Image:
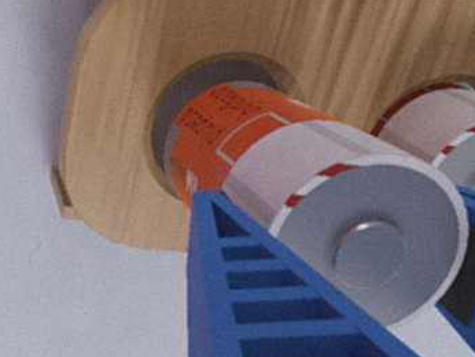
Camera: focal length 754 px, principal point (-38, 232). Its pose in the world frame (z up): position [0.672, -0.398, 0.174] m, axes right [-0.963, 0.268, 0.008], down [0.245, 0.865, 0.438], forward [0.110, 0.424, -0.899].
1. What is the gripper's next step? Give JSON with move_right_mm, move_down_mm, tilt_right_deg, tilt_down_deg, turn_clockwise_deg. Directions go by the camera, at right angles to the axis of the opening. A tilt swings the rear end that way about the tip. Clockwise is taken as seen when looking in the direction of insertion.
{"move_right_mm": 0.8, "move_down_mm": -0.9, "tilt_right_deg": 0, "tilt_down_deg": 5, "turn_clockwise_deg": 0}

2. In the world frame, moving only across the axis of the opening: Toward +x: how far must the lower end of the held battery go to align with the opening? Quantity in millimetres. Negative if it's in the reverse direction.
-1.0

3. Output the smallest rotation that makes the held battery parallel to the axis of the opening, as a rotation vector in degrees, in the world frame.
[-4, 1, 0]

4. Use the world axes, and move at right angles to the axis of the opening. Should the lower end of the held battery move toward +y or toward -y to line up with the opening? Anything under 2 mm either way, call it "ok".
ok

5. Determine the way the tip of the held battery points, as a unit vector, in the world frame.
[0.02, 0.08, -1.00]

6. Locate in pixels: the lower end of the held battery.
(232, 149)

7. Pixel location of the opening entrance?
(224, 133)

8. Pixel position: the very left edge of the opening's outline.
(153, 133)

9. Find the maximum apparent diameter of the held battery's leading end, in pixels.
145 px

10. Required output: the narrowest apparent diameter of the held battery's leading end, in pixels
126 px

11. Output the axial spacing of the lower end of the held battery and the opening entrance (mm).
7.2 mm

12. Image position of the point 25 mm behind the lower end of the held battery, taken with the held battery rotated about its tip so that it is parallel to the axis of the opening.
(284, 203)

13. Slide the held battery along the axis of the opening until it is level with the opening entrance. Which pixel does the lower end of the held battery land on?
(220, 137)
